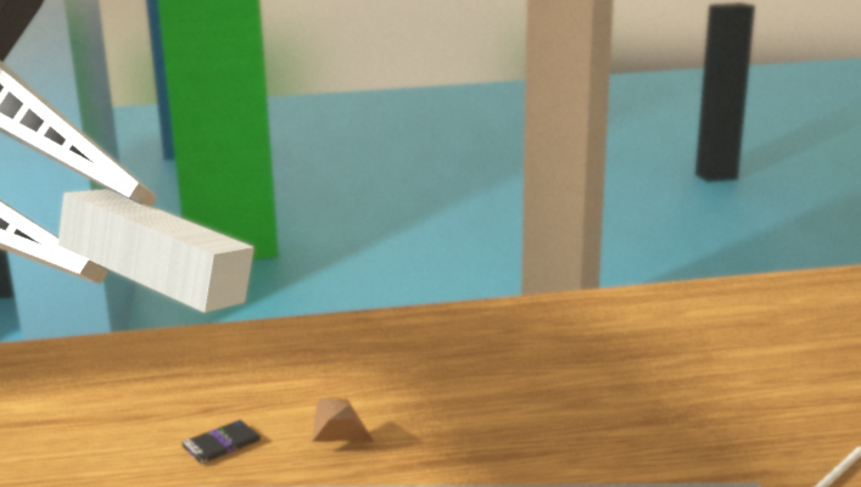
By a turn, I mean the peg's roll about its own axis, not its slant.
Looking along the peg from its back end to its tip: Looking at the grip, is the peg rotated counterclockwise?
No
